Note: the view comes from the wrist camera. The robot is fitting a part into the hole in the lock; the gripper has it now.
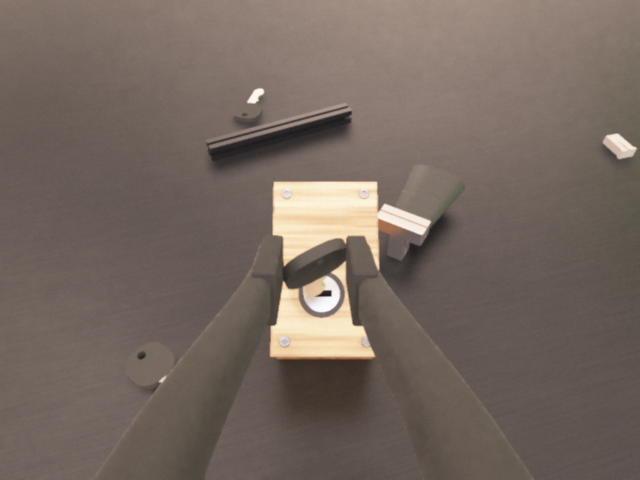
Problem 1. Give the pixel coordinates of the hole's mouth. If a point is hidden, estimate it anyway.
[321, 293]

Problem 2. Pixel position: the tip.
[315, 292]

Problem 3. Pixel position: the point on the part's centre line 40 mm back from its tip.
[315, 253]

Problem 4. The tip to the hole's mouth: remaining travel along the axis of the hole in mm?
Hard to tell when looking along the axis: probably 12 to 33 mm. A side view would help.

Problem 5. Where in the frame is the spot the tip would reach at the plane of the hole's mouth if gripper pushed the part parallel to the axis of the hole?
[315, 298]

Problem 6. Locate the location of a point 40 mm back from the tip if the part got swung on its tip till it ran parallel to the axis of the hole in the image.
[314, 277]

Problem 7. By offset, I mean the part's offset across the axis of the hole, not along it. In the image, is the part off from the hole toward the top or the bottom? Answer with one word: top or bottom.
bottom

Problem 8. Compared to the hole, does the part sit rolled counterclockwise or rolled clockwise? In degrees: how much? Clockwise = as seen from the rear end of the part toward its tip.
counterclockwise, 28°

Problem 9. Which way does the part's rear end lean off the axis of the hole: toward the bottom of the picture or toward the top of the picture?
up

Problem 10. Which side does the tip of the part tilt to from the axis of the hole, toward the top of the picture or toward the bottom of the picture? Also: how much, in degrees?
down, 9°

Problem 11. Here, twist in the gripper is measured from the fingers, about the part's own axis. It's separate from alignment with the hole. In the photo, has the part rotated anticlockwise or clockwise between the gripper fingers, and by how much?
It has rotated 28° anticlockwise between the fingers.

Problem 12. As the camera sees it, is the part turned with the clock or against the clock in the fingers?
against
